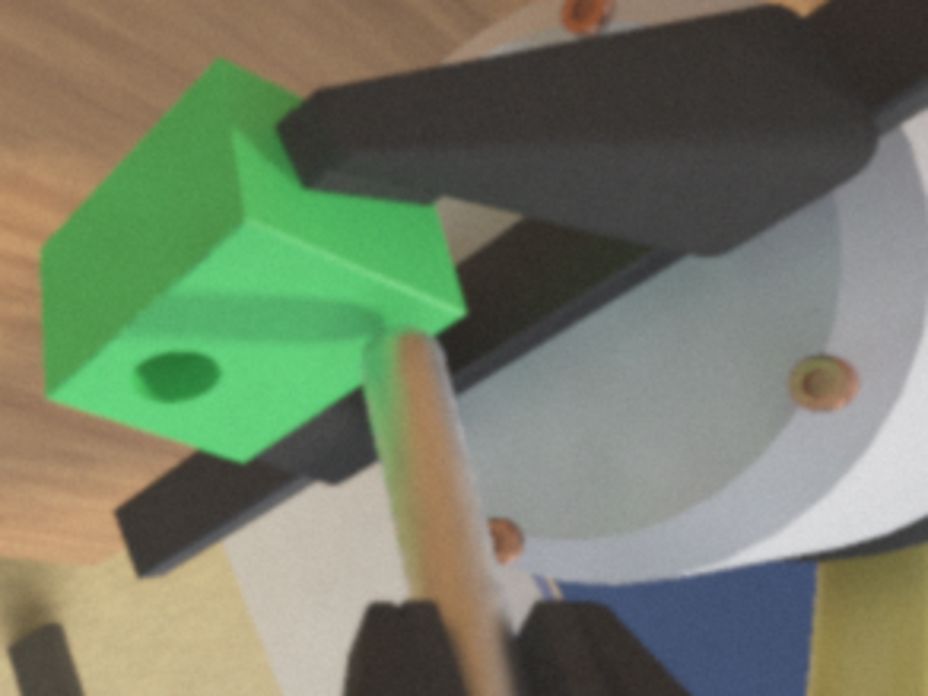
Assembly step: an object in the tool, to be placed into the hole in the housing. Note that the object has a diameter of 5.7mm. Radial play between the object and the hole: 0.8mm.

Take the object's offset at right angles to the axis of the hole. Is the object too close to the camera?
Yes.

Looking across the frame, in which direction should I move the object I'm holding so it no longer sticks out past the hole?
To the left.
